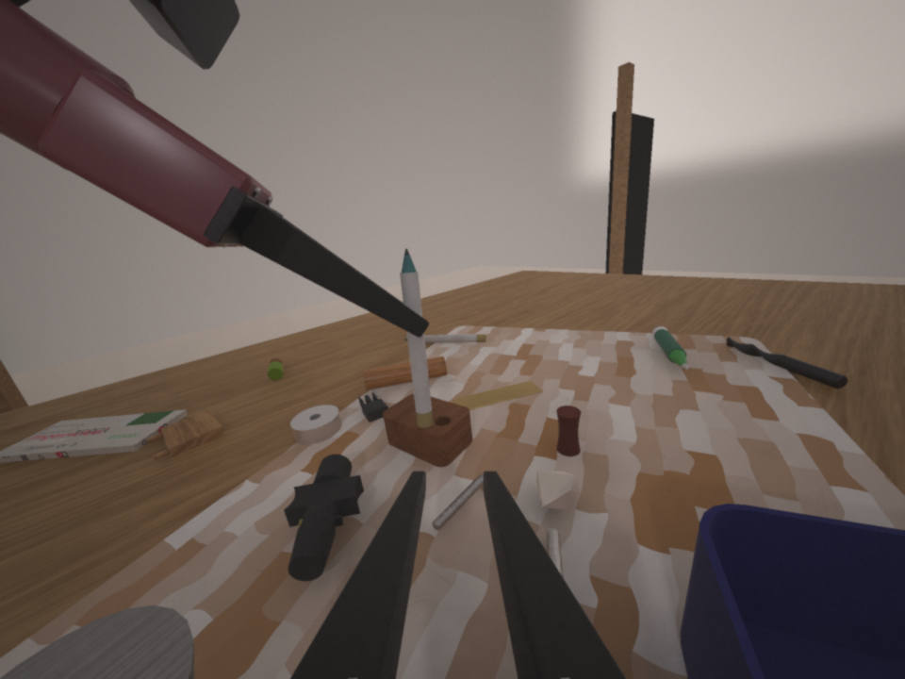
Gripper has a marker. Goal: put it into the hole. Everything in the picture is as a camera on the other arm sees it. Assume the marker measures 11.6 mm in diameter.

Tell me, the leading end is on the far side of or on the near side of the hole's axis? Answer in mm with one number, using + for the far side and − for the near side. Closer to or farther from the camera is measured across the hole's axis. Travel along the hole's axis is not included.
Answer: -2.5

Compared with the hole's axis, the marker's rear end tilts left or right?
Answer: Right

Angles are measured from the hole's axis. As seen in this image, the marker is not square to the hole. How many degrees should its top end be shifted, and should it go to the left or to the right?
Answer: 2 degrees, to the left
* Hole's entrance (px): (442, 420)
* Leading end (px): (425, 424)
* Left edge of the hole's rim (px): (433, 421)
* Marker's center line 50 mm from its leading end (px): (418, 361)
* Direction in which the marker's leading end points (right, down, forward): [0.07, 0.95, 0.30]
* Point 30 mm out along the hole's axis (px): (436, 384)

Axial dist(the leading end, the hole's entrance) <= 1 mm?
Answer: Yes
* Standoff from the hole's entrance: 0.4 mm
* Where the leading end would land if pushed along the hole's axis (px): (425, 425)
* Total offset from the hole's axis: 12.8 mm
